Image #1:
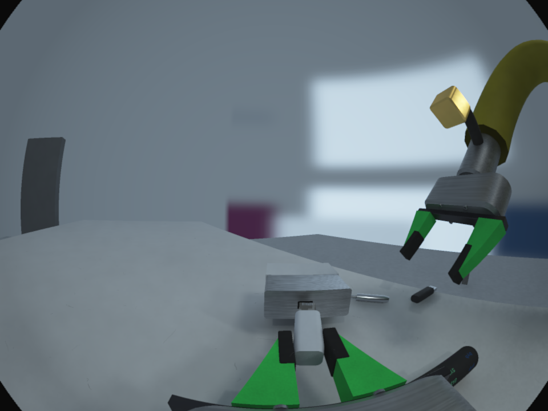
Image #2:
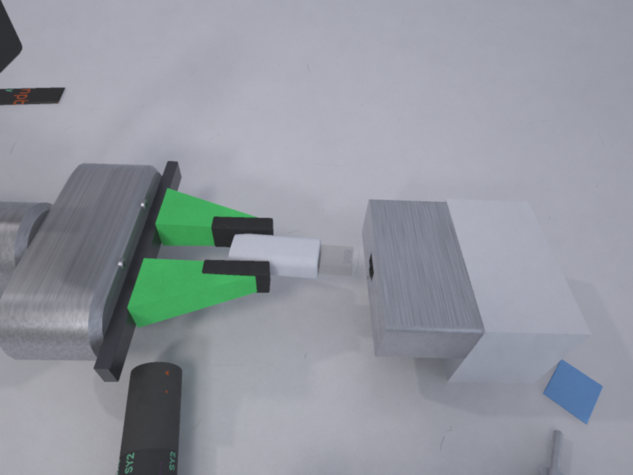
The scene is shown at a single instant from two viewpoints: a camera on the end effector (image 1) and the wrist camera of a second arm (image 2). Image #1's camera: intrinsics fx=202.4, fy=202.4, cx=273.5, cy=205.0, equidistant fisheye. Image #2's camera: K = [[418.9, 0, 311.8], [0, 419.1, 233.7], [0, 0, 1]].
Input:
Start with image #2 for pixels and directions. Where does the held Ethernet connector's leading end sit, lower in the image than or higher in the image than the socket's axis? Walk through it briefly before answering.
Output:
Tip at [352, 261], socket at [371, 266]
Gap along the axis ≈ 9.1 mm
Pushed straight in, it lands at [372, 261]
Its miss has a component of 4.9 px up in the image
Scale that way ≈ 2.21 px/mm
Offset = 4.9 / 2.21 = 2.2 mm
Final answer: higher
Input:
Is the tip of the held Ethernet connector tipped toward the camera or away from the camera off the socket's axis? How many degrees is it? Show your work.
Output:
If it were straight, the held Ethernet connector would be seen about 82° from end-on
It's seen about 90° from end-on
Its back end leans 90 - 82 = 8° away from the camera, so its tip points toward the camera
Final answer: toward, 8 degrees
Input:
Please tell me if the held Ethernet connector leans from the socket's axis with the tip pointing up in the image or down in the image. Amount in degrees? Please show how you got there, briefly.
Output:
Tip at [352, 261]
50 mm back along its center line: [244, 253]
If it were straight, that would be at [240, 258]
The difference has a component of 5.3 px up in the image
At about 2.21 px/mm, that's 5.3 / 2.21 = 2.4 mm
Its back end leans asin(2.4 / 50) = 3° that way, so its tip points down in the image
Final answer: down, 3 degrees
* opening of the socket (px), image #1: [305, 304]
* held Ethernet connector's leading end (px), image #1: [307, 306]
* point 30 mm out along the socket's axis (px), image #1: [311, 324]
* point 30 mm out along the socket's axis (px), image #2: [305, 264]
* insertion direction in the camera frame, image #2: [1.00, 0.03, 0.04]
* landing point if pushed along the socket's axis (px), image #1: [305, 300]
